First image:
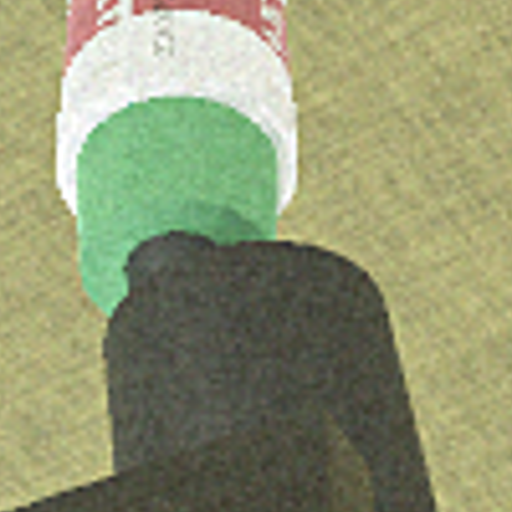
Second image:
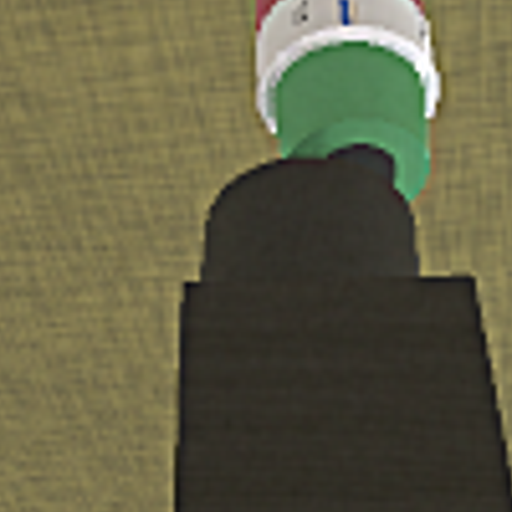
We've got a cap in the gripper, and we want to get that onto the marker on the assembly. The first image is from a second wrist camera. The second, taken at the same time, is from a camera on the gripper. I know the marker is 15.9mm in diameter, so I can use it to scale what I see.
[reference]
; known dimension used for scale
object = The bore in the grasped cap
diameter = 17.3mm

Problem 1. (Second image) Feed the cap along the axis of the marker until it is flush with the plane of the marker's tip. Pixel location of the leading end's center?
(309,224)
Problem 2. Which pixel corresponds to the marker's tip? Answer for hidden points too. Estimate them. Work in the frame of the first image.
(178,341)
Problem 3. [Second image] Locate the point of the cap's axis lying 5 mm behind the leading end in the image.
(310,273)
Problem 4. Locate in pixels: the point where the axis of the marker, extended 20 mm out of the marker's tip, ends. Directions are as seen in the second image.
(381,406)
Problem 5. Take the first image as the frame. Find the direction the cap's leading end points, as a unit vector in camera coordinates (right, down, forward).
[-0.11, -0.74, 0.66]
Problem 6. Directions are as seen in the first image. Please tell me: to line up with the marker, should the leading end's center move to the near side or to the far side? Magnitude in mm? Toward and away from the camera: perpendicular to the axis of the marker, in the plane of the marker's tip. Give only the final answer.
Far side, 1.9 mm
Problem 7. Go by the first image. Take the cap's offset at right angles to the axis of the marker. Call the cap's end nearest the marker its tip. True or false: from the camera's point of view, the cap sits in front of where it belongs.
True
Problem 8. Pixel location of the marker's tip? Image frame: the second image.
(362,226)
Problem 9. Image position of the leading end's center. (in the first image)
(245,334)
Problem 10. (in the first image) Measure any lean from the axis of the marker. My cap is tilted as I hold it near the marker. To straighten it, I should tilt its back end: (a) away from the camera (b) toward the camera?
b
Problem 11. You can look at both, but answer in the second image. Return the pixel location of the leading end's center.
(310,234)
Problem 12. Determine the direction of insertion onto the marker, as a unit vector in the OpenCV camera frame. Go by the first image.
[-0.02, -0.70, 0.71]
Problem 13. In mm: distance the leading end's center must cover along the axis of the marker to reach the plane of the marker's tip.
1.2 mm
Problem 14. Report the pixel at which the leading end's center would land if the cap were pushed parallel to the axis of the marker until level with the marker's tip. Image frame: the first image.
(245,321)
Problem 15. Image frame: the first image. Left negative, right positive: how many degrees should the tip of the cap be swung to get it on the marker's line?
5°
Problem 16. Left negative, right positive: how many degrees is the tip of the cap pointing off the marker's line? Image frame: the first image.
-5°
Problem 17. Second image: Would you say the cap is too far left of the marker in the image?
Yes
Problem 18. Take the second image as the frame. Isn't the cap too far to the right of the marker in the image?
No
